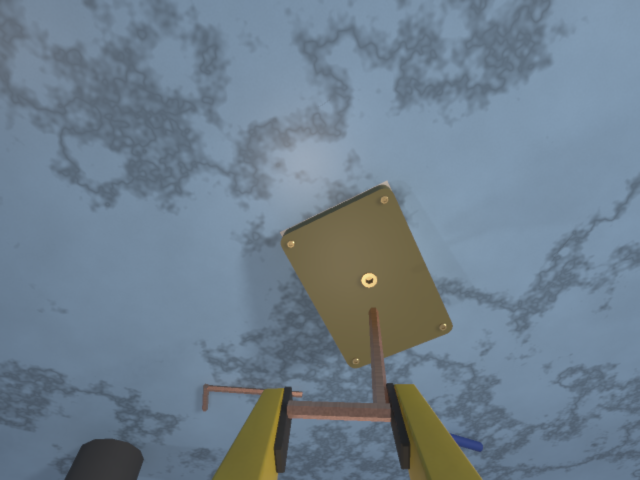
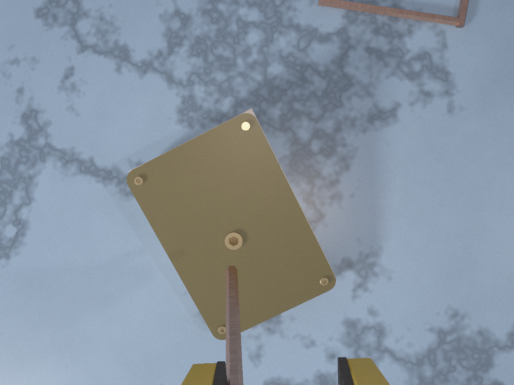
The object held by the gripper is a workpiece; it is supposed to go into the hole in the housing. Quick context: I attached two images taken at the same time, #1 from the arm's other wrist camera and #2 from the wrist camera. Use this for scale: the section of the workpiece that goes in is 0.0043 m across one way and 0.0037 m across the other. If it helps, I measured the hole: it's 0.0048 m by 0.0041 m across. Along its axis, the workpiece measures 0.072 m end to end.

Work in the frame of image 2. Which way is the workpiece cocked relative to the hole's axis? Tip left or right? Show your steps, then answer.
Tip at [231, 269]
50 mm back along its center line: [234, 360]
If it were straight, that would be at [221, 338]
The difference has a component of 15.5 px right
At about 3.81 px/mm, that's 15.5 / 3.81 = 4.1 mm
Its rear end leans asin(4.1 / 50) = 5° that way, so its tip points left
Answer: left
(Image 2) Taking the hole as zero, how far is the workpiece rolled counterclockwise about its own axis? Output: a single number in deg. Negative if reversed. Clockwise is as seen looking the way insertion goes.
-24
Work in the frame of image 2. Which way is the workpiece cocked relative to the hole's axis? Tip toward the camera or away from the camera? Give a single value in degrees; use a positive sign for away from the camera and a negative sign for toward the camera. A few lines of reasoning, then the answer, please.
If it were straight, the workpiece would be seen about 21° from end-on
It's seen about 28° from end-on
Its rear end leans 28 - 21 = 7° away from the camera, so its tip points toward the camera
Answer: -7
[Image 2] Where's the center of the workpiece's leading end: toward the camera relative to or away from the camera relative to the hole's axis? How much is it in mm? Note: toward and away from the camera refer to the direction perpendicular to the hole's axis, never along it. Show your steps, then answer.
Image 2: tip at [231, 269], hole at [233, 241]
Image 1: tip at [373, 311], hole at [369, 280]
Let g be the gap along the axis, d the offset away from image 2's camera, and s the offset to the right in image 2
s ≈ 1.0 mm
In image 2 it looks 10.6 mm out along the axis: 0.29 g + 0.96 d - 0.01 s = 10.6
In image 1 it looks 13.8 mm out along the axis: 0.42 g - 0.85 d - 0.32 s = 13.8
Solving: g = 34.7 mm, d = 0.6 mm
Answer: 0.6 mm away
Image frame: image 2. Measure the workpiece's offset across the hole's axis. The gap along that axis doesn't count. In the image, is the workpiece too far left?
No
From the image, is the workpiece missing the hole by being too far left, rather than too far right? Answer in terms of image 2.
No
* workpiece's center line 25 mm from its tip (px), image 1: [375, 336]
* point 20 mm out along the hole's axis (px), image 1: [372, 297]
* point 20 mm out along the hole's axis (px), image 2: [231, 255]
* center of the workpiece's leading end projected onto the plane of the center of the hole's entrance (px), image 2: [235, 242]
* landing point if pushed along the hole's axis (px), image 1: [367, 279]
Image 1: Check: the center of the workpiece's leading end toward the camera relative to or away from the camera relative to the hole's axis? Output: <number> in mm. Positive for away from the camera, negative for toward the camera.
-0.8
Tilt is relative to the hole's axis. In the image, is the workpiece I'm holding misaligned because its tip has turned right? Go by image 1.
Yes
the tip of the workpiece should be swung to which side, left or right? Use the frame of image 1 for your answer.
left
